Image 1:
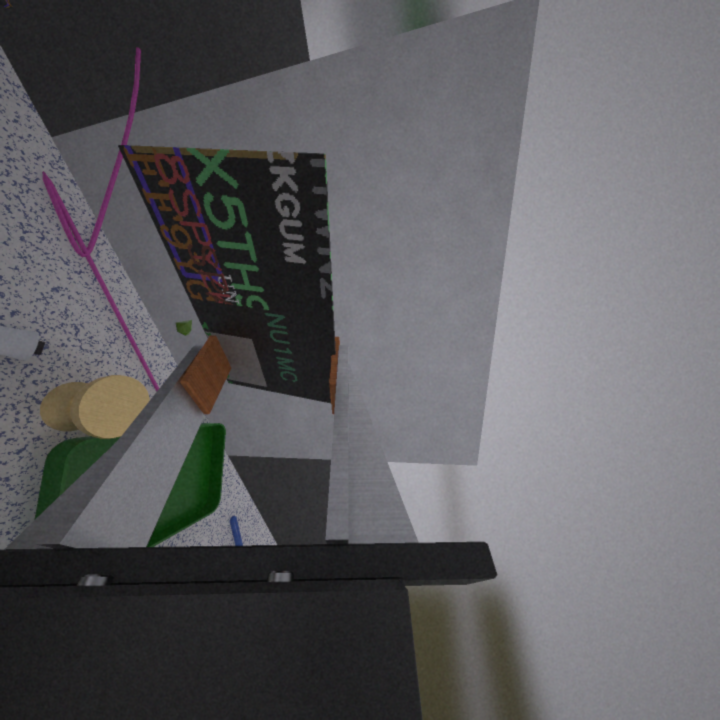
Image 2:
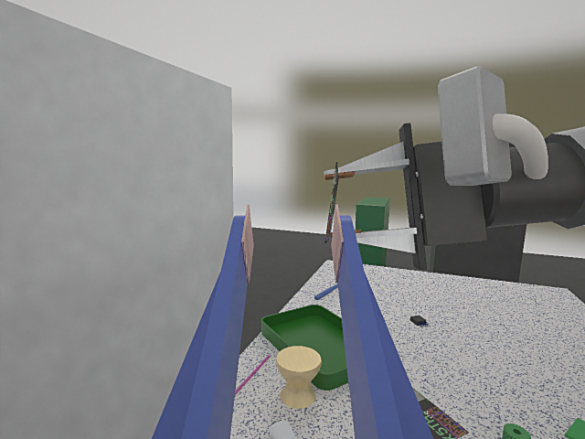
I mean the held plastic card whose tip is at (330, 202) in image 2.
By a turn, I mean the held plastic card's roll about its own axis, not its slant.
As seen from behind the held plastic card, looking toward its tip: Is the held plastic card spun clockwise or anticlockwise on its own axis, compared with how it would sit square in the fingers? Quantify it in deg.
14° anticlockwise
